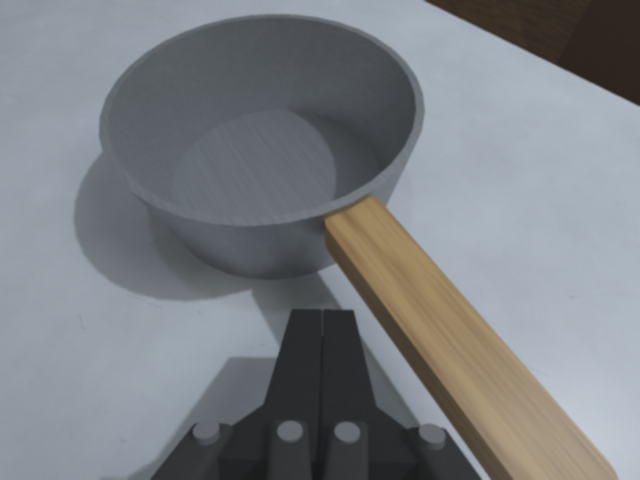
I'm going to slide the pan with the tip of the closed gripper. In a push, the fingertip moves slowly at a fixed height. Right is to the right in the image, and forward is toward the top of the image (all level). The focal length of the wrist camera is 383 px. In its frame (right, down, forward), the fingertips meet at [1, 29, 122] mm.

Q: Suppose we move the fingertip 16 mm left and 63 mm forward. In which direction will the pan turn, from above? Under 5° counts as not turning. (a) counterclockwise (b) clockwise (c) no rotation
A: c

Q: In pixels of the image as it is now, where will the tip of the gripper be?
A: [283, 182]

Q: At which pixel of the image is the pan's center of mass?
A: [279, 163]

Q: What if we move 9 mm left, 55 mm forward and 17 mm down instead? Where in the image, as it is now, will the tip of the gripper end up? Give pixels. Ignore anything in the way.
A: [302, 223]

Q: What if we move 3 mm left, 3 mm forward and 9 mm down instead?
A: [314, 331]
